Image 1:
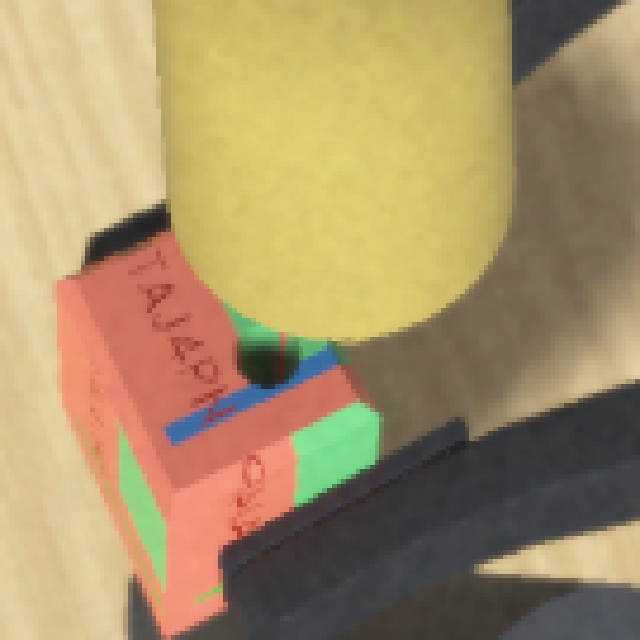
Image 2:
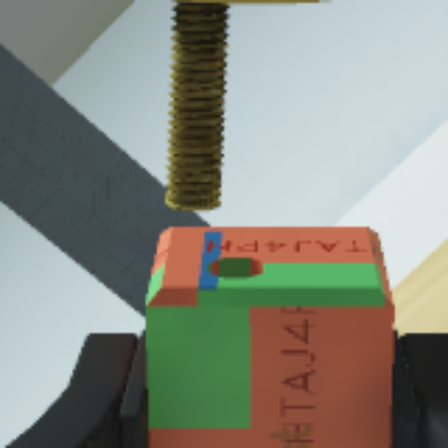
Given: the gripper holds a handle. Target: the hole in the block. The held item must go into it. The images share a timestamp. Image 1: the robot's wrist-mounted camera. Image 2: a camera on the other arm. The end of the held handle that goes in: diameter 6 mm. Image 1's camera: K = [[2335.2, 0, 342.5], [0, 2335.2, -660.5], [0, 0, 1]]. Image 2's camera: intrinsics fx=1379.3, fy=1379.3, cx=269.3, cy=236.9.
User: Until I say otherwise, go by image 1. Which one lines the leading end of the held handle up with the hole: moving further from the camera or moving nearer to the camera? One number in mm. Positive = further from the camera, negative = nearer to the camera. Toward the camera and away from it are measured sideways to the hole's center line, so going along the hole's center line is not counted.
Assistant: 0.5
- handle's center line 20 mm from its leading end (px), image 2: x=200, y=11
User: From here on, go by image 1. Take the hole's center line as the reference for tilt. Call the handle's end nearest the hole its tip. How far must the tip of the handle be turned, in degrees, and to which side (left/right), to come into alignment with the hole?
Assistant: 4.6 degrees, left
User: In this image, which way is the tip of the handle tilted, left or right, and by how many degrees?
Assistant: Right, 4.6 degrees
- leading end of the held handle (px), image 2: x=193, y=204
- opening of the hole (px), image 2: x=236, y=267
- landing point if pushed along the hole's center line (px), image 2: x=194, y=288
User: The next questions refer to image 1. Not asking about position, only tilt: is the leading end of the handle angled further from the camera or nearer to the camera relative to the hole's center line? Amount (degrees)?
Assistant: nearer, 0.9°
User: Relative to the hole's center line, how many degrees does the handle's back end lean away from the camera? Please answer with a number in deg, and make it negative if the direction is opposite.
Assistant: 0.9
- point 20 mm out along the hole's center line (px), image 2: x=234, y=91
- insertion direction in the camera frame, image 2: [0.00, 0.94, 0.35]
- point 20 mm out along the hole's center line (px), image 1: x=273, y=243
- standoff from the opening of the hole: 9.4 mm
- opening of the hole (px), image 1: x=267, y=355
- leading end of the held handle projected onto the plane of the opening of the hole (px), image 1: x=343, y=366
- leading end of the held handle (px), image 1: x=348, y=315
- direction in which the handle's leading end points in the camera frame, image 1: [0.03, 0.79, 0.61]
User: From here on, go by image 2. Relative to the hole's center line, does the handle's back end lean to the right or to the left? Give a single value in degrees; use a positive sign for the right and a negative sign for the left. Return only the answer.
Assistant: 3.3
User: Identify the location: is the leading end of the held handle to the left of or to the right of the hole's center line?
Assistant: left
